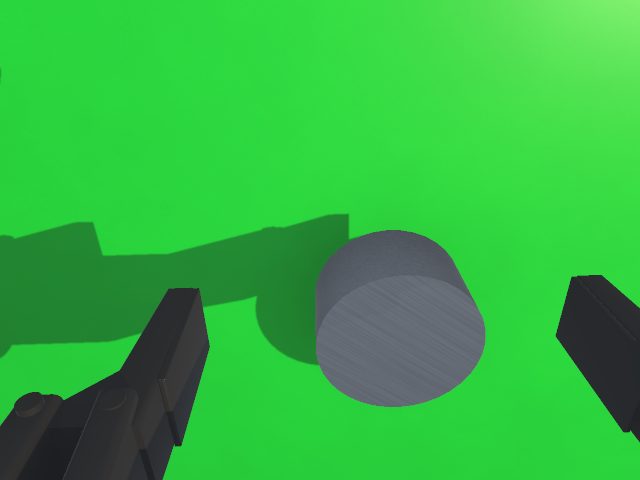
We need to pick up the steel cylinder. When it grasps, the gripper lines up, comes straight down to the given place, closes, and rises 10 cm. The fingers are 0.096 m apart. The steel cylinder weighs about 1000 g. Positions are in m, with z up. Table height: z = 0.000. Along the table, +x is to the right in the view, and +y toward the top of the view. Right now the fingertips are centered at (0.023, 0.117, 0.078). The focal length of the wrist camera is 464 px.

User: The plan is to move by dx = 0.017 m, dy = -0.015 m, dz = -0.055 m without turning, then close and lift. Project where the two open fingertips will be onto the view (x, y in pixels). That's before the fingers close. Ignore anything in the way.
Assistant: (281, 260) and (528, 252)

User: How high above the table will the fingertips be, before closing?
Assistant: 0.023 m

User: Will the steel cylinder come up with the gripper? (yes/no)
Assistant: no
